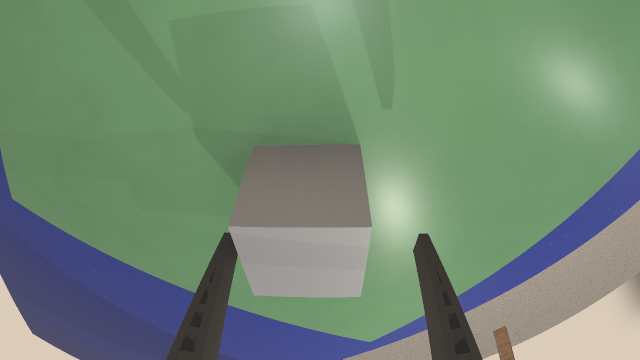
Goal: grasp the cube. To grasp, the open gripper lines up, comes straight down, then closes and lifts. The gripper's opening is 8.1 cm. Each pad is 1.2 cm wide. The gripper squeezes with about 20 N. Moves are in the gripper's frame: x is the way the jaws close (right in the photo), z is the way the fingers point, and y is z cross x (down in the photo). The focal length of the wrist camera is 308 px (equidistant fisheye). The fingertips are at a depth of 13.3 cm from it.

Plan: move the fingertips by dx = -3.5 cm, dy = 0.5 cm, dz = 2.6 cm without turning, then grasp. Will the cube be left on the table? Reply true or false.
true
